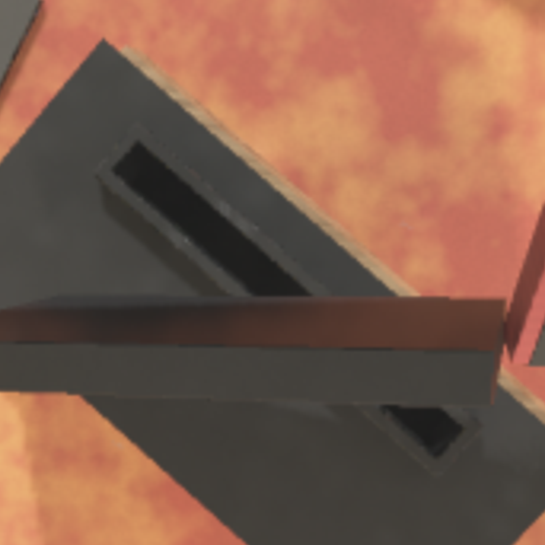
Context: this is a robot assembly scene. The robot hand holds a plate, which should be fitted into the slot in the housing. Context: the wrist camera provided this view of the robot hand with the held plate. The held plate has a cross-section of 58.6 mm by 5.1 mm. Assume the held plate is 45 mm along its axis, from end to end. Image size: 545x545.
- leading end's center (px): [270, 315]
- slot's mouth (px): [286, 299]
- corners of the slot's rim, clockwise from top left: [137, 141], [464, 428], [436, 458], [111, 172]
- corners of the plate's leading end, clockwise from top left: [59, 294], [506, 297], [505, 338], [61, 331]
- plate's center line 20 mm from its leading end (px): [232, 336]
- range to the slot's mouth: 15.9 cm
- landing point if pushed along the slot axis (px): [271, 313]
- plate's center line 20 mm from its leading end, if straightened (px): [265, 321]
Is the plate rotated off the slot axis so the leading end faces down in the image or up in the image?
up
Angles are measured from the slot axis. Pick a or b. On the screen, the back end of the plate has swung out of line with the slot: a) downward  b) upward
a
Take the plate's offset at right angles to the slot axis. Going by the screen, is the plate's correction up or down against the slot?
The correction is up on the screen.
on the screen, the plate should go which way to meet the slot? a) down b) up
b
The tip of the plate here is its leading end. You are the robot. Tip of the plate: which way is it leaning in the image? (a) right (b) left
a
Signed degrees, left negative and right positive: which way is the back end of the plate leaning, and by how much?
-11°
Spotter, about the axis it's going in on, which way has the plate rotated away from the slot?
Counterclockwise
